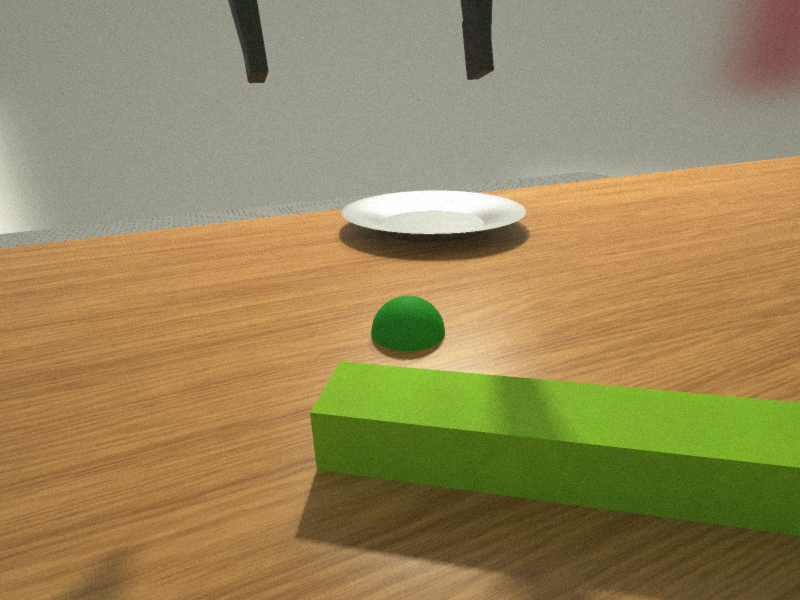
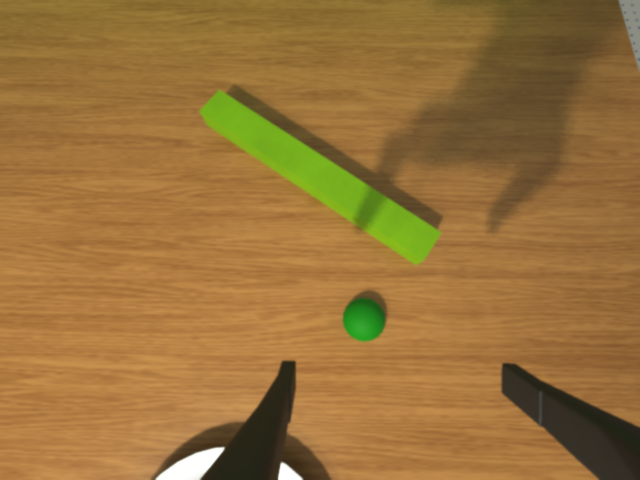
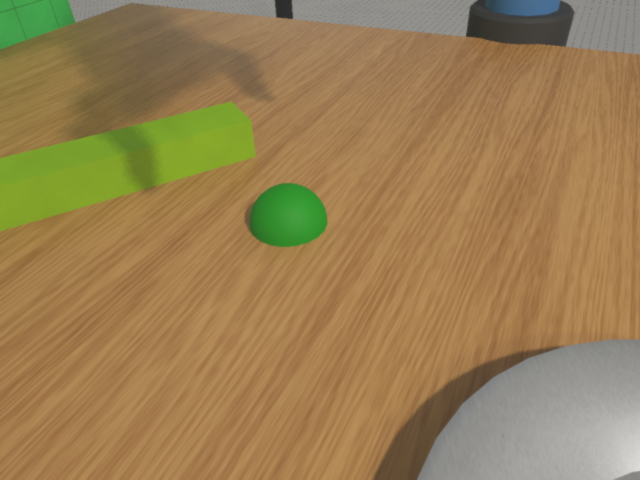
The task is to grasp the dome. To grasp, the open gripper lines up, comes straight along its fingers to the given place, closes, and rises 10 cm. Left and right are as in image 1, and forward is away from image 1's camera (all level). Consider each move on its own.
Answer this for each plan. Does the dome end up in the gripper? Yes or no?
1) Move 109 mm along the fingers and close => No
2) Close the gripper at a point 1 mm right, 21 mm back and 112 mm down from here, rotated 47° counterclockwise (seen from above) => No
